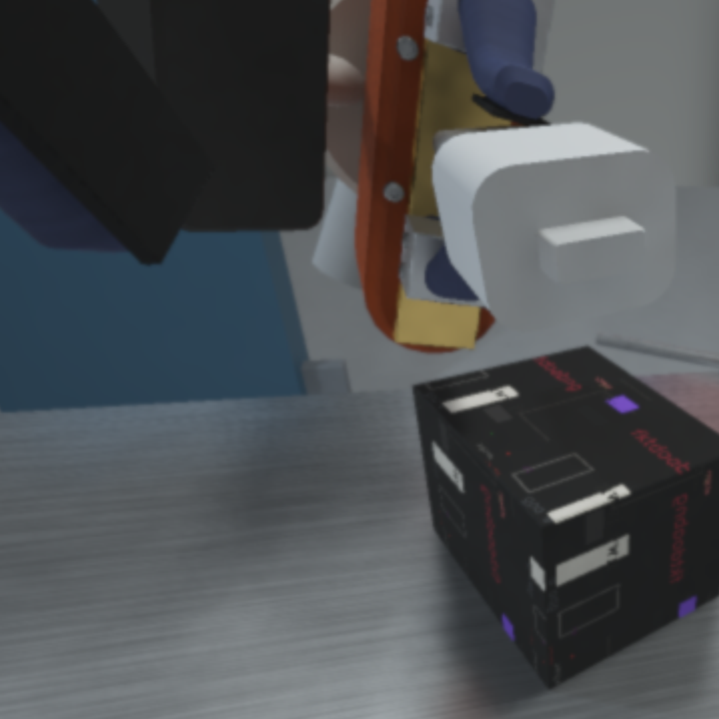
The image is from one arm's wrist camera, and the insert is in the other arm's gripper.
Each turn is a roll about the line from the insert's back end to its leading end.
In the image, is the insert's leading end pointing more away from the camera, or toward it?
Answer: toward
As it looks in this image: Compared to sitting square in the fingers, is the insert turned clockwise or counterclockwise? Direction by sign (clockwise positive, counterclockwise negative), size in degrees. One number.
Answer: -18
